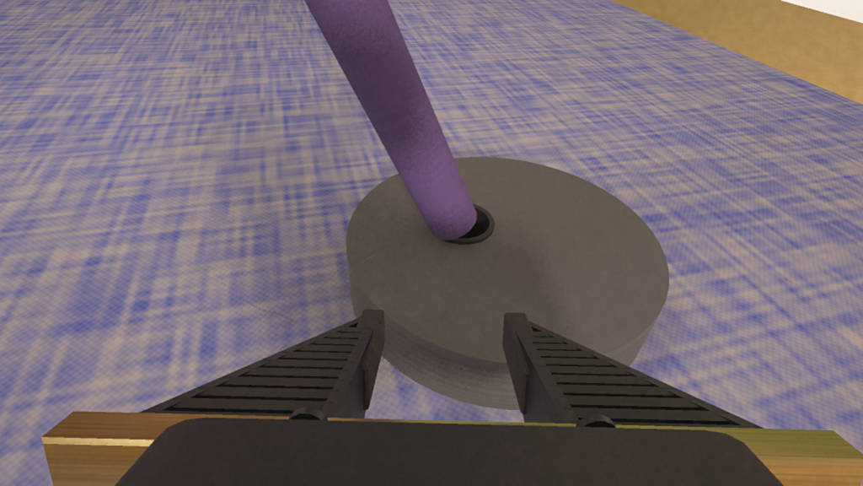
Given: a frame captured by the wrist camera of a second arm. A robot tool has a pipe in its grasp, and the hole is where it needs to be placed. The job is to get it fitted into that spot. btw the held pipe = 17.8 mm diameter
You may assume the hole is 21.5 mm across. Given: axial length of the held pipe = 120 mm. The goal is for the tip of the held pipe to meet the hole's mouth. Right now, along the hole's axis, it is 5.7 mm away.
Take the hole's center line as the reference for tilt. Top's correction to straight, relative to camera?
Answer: 11° away from the camera.

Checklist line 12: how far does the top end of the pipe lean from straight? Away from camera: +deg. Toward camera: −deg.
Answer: -11°

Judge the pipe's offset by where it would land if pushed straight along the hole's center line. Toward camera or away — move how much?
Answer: 8.3 mm away from the camera.

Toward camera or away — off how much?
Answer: 8.3 mm toward the camera.

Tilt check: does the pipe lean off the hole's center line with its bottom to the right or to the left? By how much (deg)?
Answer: 22 degrees right

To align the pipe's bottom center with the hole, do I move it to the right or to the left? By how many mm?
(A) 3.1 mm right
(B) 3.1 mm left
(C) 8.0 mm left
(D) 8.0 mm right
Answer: A
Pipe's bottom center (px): (452, 220)
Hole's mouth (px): (461, 220)
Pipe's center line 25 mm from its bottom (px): (428, 169)
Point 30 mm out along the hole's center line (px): (468, 149)
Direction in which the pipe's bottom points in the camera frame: [0.35, 0.63, 0.70]
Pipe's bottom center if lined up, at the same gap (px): (462, 208)
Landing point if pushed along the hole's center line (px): (451, 233)
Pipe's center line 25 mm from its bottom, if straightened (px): (458, 158)
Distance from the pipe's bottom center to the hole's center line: 8.8 mm
